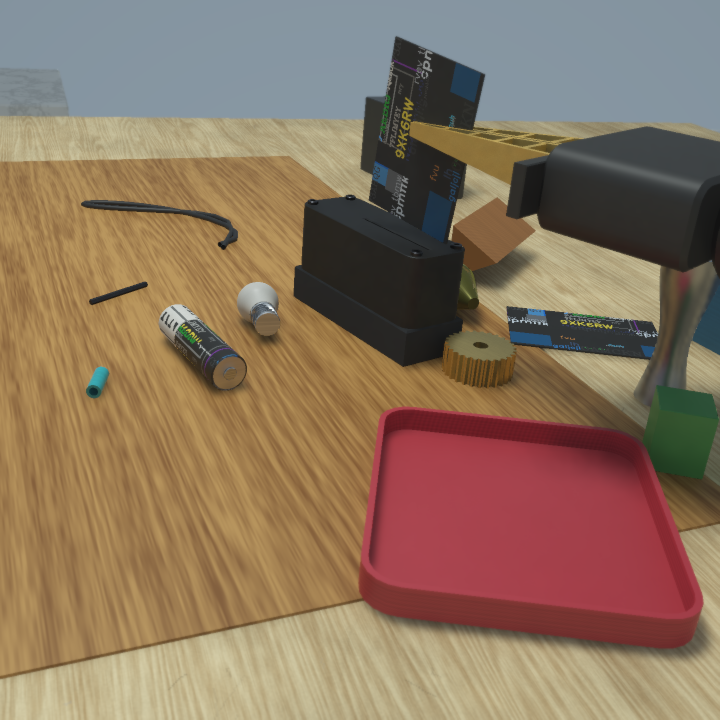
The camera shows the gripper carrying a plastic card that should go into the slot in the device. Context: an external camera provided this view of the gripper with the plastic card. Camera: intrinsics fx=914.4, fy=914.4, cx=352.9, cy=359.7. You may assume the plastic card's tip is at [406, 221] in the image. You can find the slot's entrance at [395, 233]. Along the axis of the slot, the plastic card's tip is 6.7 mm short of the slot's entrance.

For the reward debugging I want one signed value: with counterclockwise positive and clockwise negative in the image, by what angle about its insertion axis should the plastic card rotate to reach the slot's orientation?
-11°
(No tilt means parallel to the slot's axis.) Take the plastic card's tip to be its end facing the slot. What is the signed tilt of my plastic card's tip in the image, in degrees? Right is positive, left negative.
-5°
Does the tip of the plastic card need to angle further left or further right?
Further right
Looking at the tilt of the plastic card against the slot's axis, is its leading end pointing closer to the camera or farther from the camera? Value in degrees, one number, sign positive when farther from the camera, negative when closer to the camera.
10
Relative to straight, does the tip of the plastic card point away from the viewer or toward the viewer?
away
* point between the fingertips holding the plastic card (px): [415, 128]
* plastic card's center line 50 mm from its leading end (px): [424, 129]
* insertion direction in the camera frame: [-0.07, 0.90, 0.43]
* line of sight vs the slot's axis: 72°
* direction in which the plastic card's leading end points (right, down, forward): [-0.14, 0.80, 0.58]
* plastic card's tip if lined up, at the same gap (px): [397, 220]
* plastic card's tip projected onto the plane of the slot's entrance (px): [405, 234]
